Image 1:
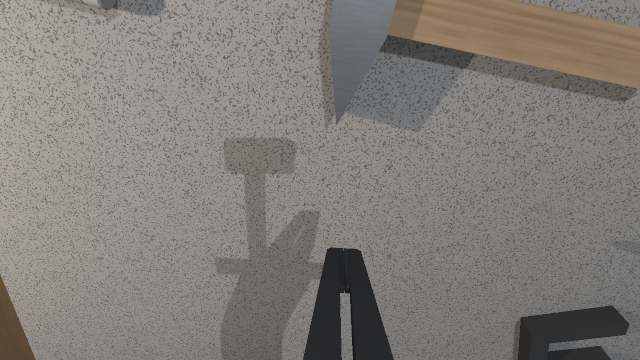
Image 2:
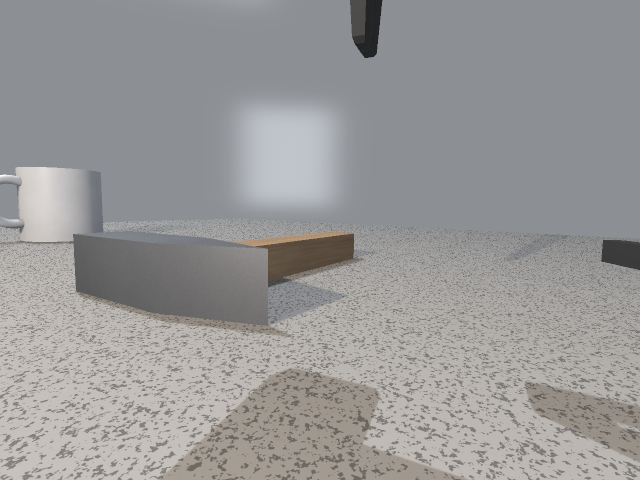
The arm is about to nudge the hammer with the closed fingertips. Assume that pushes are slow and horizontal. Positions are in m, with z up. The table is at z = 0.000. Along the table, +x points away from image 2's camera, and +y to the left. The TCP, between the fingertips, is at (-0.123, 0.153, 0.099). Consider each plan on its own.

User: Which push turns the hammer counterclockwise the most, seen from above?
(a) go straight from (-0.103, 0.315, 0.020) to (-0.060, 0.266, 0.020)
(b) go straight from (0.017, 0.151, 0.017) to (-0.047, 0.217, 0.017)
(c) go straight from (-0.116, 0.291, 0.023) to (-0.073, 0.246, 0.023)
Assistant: (b)

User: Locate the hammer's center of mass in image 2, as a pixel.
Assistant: (172, 266)

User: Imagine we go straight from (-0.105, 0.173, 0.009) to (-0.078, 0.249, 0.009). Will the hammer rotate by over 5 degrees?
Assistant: Yes.

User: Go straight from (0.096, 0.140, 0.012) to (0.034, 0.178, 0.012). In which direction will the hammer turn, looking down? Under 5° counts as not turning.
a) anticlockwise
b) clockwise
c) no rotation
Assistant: c

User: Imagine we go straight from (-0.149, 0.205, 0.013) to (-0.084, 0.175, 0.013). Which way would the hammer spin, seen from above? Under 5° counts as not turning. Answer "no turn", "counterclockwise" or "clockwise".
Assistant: counterclockwise

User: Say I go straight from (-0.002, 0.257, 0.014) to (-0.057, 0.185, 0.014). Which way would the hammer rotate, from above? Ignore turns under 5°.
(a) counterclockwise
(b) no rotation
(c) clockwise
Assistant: c

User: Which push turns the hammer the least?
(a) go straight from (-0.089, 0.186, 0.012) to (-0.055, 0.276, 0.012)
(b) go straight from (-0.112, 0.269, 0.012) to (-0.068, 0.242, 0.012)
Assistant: (b)

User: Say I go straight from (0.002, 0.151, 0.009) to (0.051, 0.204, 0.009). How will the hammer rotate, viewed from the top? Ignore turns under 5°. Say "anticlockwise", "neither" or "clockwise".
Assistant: anticlockwise

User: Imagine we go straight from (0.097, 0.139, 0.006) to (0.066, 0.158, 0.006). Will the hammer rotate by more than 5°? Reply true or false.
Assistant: false
